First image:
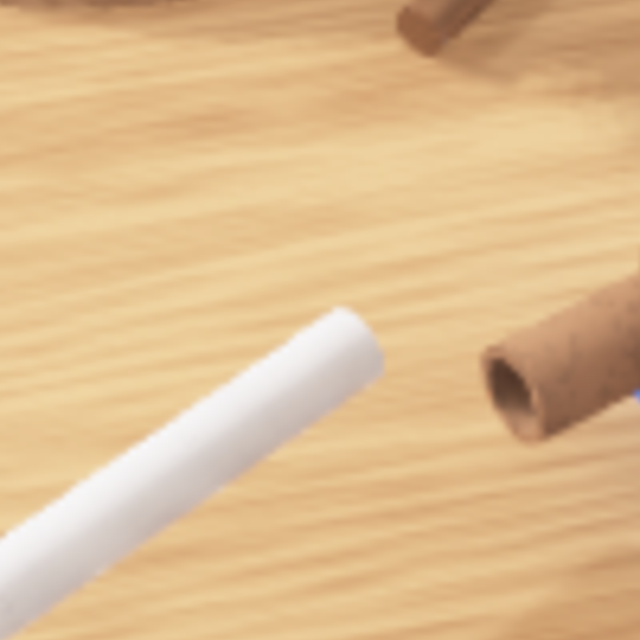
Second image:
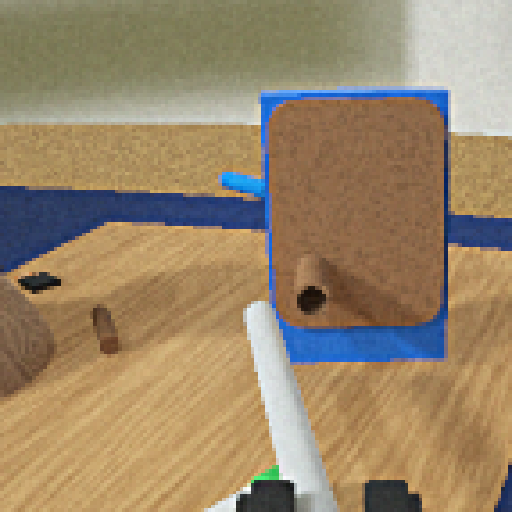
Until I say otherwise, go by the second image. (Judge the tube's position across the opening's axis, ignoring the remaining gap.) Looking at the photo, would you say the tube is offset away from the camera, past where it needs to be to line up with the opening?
Yes

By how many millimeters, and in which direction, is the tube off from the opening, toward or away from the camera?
2.6 mm away from the camera

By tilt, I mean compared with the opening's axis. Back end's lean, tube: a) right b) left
a

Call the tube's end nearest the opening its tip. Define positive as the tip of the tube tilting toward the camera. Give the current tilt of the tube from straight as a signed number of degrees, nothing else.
-2

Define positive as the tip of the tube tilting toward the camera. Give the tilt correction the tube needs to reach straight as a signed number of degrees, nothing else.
2

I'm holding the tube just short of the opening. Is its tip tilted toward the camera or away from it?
Away from the camera.

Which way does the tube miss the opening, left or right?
left
